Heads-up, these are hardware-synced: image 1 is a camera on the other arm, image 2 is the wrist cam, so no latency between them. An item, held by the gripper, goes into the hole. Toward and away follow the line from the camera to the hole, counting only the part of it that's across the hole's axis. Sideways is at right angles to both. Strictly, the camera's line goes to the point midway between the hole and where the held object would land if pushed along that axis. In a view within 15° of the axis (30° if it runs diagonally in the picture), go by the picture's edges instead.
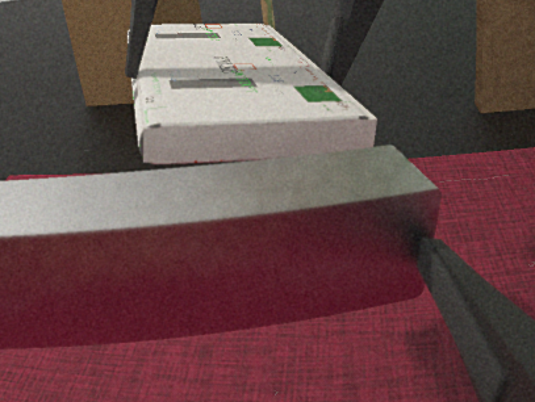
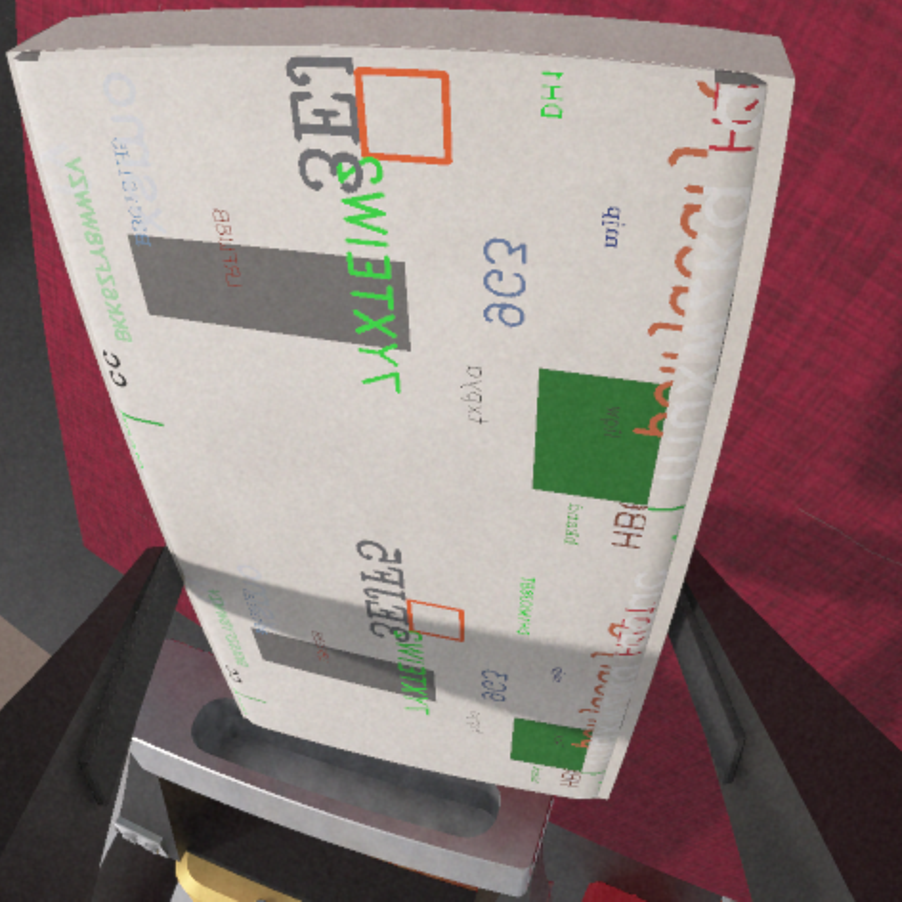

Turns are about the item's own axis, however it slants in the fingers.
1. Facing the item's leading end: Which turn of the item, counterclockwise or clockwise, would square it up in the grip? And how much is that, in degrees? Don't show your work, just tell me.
clockwise, 17.1°

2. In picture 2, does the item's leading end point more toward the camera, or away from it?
away
